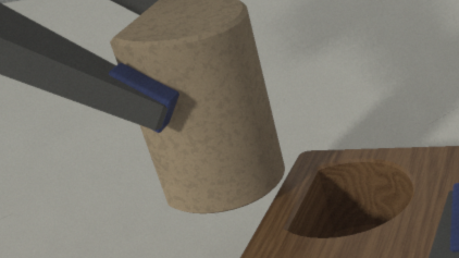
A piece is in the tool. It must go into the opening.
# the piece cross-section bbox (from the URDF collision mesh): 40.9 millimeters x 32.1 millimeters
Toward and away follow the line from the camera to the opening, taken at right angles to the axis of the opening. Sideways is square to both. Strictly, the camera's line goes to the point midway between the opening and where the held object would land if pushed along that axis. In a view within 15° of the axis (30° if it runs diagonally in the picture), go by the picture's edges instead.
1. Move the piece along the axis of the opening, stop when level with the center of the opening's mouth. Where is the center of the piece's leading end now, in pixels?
[228, 194]
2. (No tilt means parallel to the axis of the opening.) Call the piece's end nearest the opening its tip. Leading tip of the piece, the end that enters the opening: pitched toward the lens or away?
Away
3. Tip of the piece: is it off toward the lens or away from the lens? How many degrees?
Away from the lens, 2°
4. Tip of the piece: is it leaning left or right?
Left.
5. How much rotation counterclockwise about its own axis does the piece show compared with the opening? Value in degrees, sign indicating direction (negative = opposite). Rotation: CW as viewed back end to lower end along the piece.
0
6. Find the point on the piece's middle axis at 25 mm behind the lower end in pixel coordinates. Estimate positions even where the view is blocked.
[204, 113]
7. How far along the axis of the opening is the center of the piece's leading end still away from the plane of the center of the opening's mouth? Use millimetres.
5.5 mm
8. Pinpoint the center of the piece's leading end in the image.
[223, 180]
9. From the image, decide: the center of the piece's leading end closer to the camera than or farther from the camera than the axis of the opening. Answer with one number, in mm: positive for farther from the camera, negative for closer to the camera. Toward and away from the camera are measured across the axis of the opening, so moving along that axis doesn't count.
+20.1
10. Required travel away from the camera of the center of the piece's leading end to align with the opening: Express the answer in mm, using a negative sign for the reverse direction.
-20.1
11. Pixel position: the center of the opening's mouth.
[344, 195]
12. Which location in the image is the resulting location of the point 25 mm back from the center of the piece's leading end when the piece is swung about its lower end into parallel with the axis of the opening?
[200, 113]
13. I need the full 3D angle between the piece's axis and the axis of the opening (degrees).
3
